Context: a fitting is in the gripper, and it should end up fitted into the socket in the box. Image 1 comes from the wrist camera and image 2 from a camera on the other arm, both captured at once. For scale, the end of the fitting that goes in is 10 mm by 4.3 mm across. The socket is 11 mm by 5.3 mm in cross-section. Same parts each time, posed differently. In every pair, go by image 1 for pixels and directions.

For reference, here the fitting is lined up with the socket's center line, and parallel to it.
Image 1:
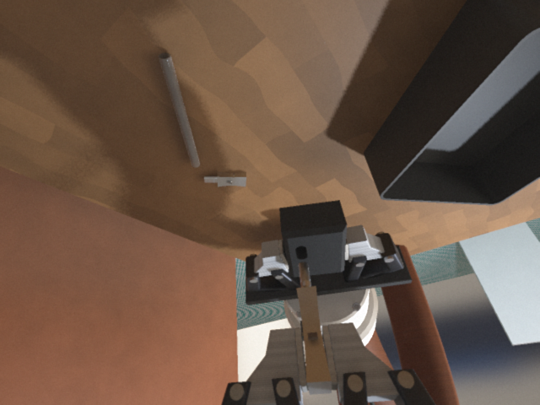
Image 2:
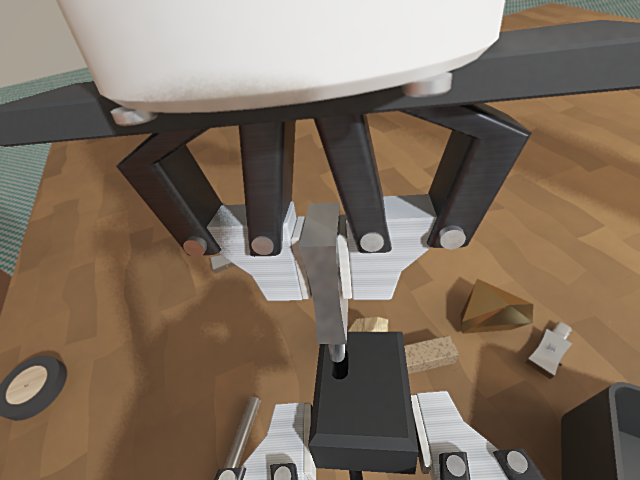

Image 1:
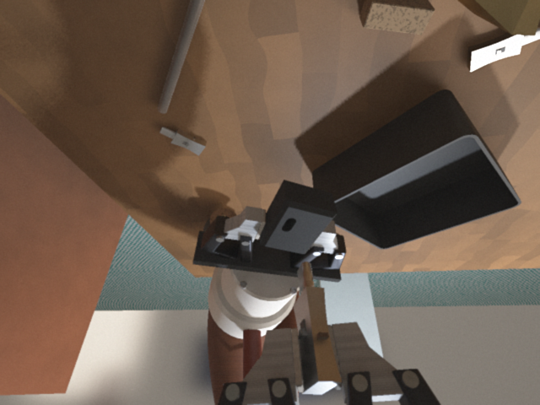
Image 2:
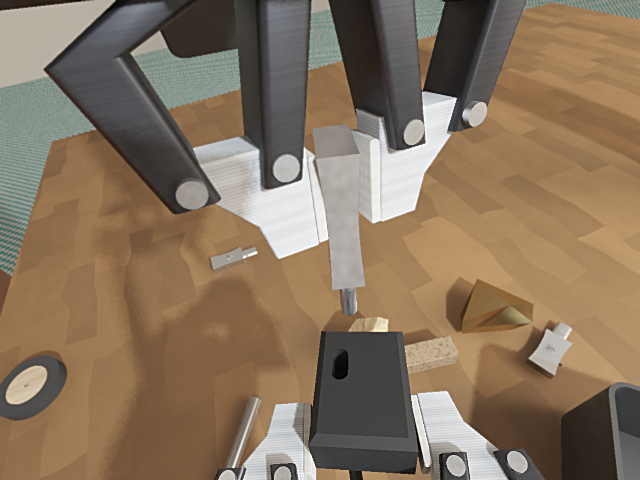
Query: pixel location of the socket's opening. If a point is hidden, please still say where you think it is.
(288, 225)
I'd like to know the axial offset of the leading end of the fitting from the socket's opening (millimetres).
25.5 mm

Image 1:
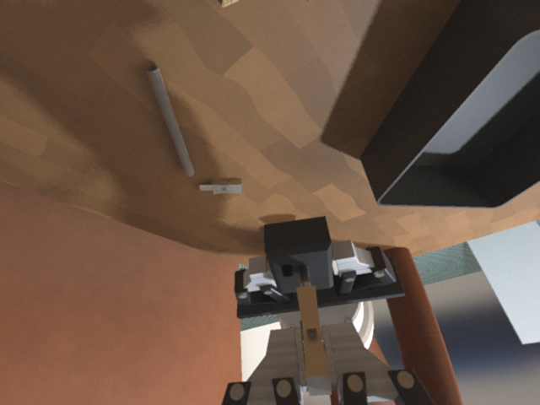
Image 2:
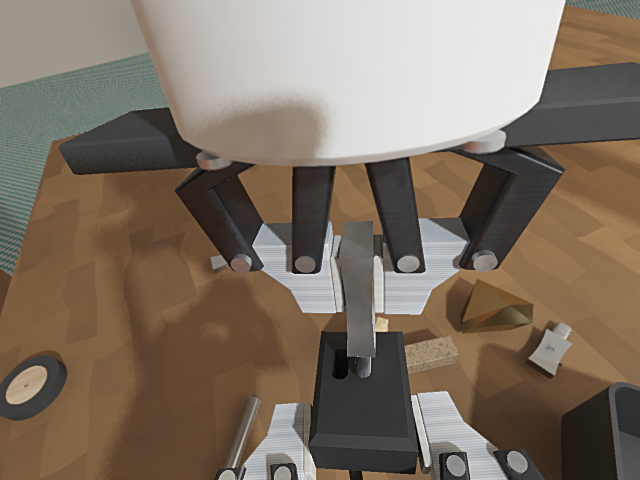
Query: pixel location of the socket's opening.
(287, 270)
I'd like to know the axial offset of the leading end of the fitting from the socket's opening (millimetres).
0.6 mm
